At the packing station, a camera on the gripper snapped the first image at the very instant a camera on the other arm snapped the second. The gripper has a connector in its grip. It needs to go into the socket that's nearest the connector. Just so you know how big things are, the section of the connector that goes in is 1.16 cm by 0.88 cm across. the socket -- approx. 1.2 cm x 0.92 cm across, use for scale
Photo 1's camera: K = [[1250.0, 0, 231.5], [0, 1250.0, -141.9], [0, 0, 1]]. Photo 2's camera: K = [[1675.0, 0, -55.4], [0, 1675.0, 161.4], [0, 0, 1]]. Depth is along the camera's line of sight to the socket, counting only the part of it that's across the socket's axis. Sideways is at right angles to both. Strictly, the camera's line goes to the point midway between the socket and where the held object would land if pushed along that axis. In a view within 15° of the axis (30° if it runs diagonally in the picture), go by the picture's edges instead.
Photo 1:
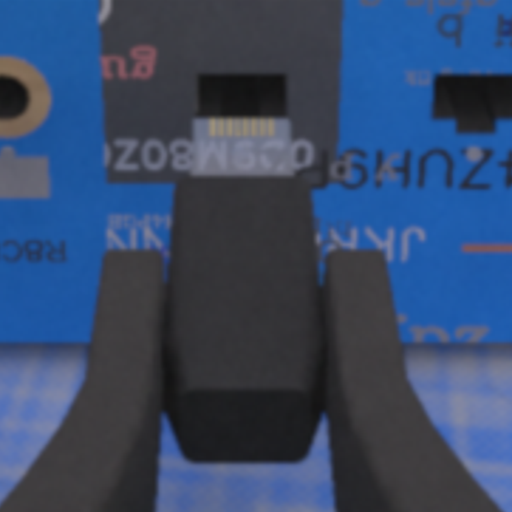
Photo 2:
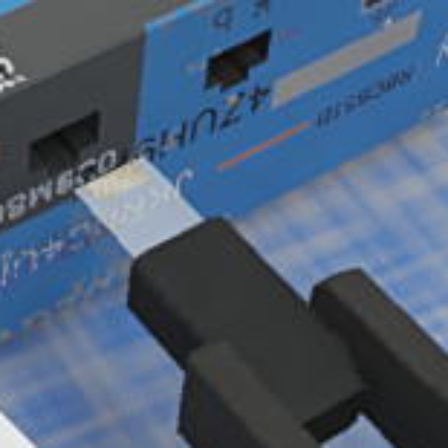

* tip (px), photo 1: (241, 140)
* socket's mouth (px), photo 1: (240, 97)
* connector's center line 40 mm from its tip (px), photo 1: (244, 379)
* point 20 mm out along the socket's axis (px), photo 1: (242, 188)
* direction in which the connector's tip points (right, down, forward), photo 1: [0.00, -0.35, 0.94]
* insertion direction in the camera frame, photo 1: [0.00, -0.35, 0.94]
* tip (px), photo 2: (106, 188)
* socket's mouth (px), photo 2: (64, 142)
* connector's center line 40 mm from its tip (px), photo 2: (295, 393)
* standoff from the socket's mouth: 10.1 mm
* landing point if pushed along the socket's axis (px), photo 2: (64, 142)
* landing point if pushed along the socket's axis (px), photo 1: (240, 97)

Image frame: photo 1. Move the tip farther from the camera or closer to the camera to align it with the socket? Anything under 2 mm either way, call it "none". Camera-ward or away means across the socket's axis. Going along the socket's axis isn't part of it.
none

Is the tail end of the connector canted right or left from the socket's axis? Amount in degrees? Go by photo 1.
0.0°
